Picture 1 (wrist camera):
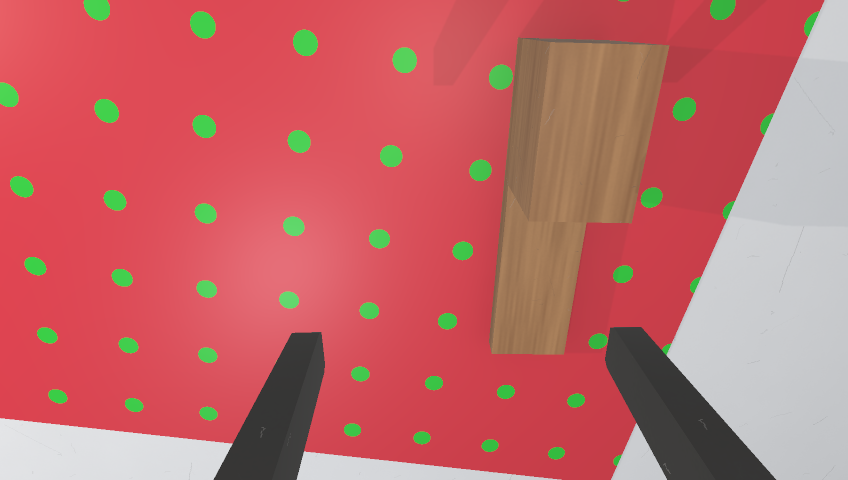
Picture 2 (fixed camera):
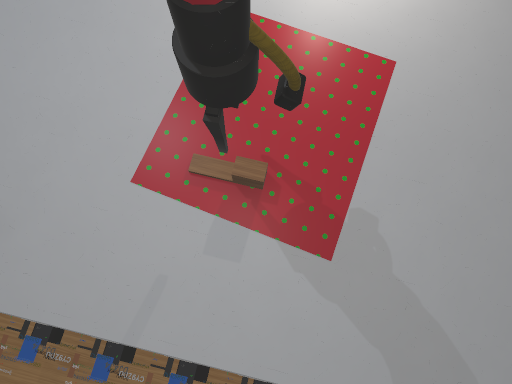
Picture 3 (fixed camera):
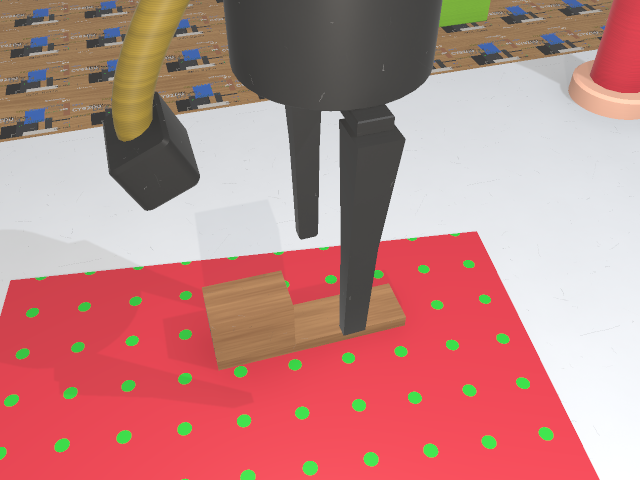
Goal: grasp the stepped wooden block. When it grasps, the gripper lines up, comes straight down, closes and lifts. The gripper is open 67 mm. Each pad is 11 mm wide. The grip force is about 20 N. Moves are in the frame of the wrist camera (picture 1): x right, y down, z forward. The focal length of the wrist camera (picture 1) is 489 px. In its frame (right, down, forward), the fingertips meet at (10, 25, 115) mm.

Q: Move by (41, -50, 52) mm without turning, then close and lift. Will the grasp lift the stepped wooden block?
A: Yes.

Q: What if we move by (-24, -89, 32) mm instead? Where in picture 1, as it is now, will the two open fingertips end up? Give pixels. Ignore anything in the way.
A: (266, 27) and (488, 25)

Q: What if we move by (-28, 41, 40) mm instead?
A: (261, 449) and (473, 445)

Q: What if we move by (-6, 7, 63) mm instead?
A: (341, 330) and (525, 327)

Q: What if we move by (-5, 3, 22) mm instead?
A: (321, 340) and (560, 336)
